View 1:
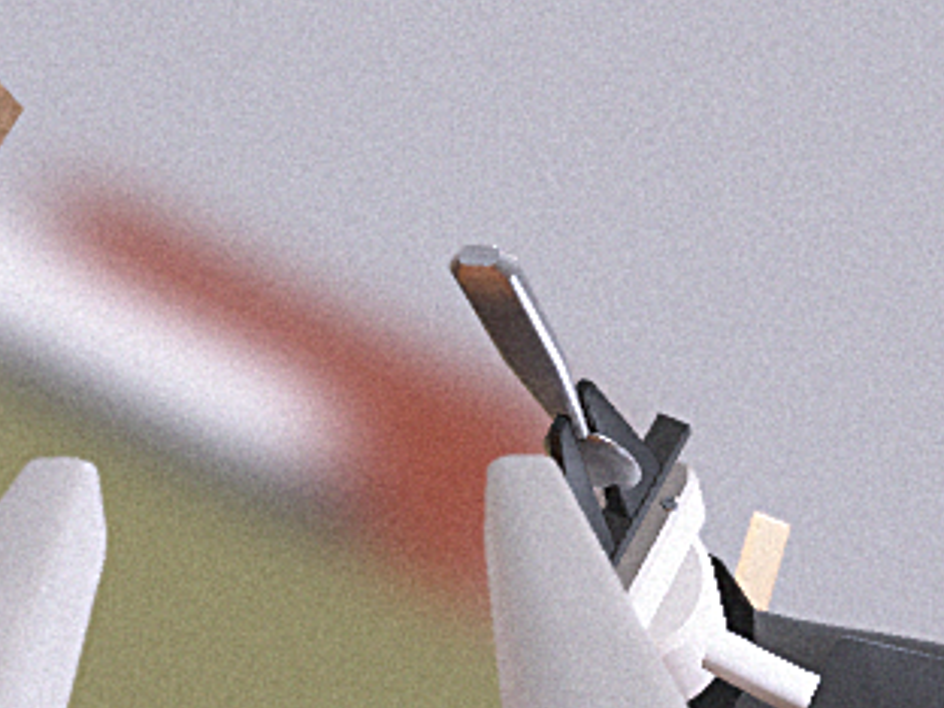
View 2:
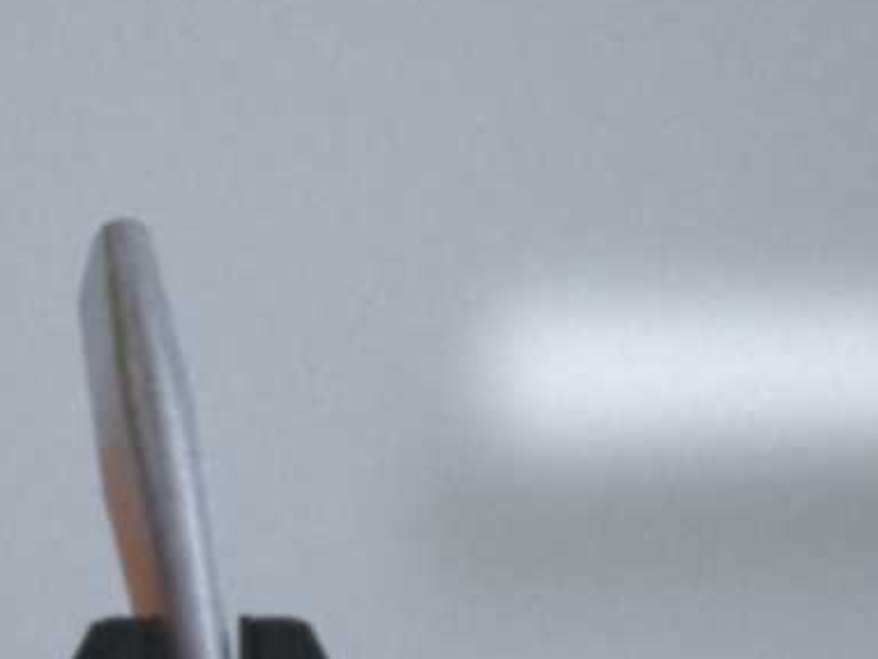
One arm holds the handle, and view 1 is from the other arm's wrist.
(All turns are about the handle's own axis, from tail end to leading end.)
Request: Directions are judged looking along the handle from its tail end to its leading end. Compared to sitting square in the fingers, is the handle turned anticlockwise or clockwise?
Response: Clockwise
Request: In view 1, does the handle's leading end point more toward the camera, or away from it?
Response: Toward
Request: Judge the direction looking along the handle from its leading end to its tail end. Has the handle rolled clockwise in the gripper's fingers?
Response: No
